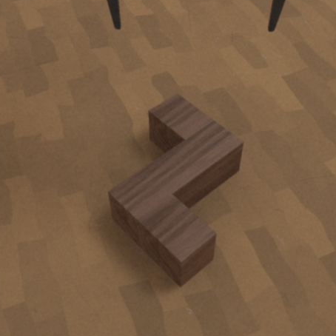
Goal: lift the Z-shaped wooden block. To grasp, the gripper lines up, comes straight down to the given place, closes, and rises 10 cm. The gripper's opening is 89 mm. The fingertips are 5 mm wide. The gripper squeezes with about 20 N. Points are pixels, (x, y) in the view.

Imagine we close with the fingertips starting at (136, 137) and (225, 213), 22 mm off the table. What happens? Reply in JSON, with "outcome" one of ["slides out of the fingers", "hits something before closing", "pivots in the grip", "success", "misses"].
{"outcome": "success"}
